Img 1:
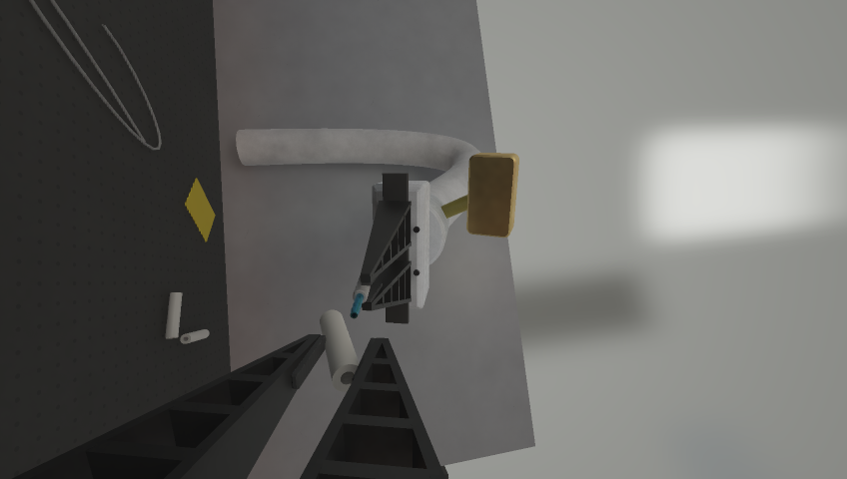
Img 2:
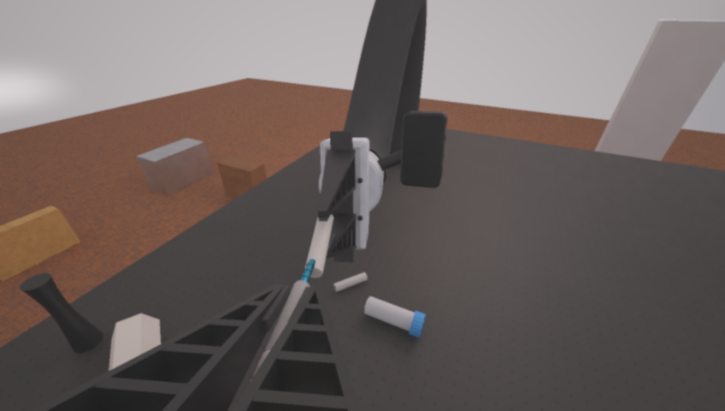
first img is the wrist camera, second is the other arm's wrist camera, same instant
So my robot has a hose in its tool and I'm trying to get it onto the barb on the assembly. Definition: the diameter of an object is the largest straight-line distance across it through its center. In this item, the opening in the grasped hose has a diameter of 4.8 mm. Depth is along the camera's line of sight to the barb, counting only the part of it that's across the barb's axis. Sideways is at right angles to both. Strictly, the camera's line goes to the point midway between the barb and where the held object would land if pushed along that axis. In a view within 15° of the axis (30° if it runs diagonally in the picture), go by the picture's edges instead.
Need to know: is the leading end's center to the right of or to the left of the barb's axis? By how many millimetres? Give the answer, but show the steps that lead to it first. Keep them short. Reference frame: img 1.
Leading end at [331, 320], barb at [353, 315]
Gap along the axis ≈ 2.6 mm
Pushed straight on, it lands at [332, 317]
Its miss has a component of 19.2 px to the left
Scale that way ≈ 2.23 px/mm
Offset = 19.2 / 2.23 = 8.6 mm
Answer: left, 8.6 mm
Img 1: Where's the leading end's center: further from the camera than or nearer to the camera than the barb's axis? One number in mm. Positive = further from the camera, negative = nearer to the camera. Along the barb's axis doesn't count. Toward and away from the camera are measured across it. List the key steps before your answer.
Img 1: leading end at [331, 320], barb at [353, 315]
Img 2: leading end at [313, 272], barb at [312, 261]
Let g be the gap along the axis, d the offset away from img 1's camera, and s the offset to the right in img 1
s ≈ -8.6 mm
In img 1 it looks 4.8 mm out along the axis: 0.46 g + 0.89 d + 0.05 s = 4.8
In img 2 it looks -5.7 mm out along the axis: 0.61 g - 0.56 d + 0.56 s = -5.7
Solving: g = 2.7 mm, d = 4.5 mm
Answer: 4.5
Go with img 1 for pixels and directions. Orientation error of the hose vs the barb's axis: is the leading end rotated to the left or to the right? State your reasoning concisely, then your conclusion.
Leading end at [331, 320]
30 mm back along its center line: [341, 356]
If it were straight, that would be at [313, 359]
The difference has a component of 25.2 px to the right
At about 2.79 px/mm, that's 25.2 / 2.79 = 9.0 mm
Its tail end leans asin(9.0 / 30) = 17° that way, so its leading end points to the left
Answer: left
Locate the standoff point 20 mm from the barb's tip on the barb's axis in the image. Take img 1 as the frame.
[346, 338]
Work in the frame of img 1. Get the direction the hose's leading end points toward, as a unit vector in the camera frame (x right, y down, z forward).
[-0.36, -0.23, 0.90]
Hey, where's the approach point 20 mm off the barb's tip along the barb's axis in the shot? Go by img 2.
[320, 241]
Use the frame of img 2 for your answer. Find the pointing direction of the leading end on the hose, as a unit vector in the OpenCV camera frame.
[-0.08, 0.69, -0.72]
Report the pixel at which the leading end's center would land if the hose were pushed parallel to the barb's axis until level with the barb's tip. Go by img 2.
[312, 275]
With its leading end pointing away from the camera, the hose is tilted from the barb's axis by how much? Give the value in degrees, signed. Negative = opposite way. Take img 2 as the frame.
18
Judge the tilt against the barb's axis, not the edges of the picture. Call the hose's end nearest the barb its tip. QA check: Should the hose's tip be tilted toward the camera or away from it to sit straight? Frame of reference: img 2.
The tip should be tilted 18° toward the camera.
